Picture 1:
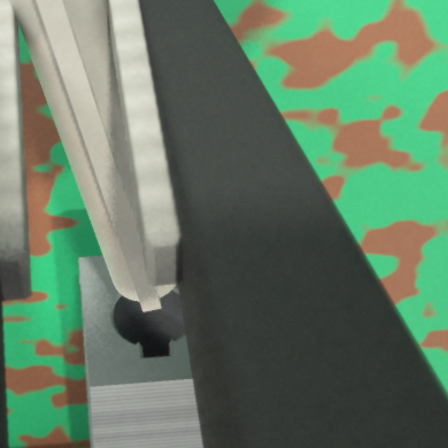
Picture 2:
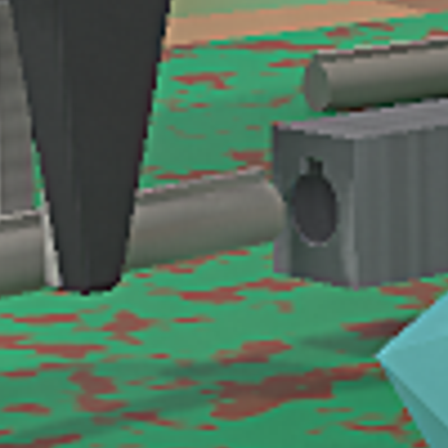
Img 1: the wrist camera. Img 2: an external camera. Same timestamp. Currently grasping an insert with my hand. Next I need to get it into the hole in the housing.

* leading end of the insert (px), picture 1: (146, 271)
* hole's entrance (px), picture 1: (151, 313)
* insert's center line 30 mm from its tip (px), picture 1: (76, 55)
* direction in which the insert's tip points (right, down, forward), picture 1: [0.24, 0.70, 0.67]
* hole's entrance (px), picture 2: (313, 207)
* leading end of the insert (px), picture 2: (260, 211)
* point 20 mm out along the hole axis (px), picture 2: (166, 231)
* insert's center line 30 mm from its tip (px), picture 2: (71, 249)
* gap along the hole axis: 8 mm
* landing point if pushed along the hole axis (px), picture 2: (316, 202)
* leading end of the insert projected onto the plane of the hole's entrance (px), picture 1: (146, 318)
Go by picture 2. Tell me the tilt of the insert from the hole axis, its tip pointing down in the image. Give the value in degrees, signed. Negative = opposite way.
-1
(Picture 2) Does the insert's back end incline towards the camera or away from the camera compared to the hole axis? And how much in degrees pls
towards, 11°
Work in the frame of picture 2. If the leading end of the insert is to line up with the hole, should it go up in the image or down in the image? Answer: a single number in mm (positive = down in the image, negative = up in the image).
0
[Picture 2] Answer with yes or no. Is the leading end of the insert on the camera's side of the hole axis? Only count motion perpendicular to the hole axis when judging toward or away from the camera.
yes
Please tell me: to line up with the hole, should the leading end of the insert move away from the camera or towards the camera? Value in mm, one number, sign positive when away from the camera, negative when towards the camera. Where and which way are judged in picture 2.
1
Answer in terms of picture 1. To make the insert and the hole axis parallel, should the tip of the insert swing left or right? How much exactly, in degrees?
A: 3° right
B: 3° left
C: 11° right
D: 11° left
D
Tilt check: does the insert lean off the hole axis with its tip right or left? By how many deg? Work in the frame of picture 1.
right, 11°
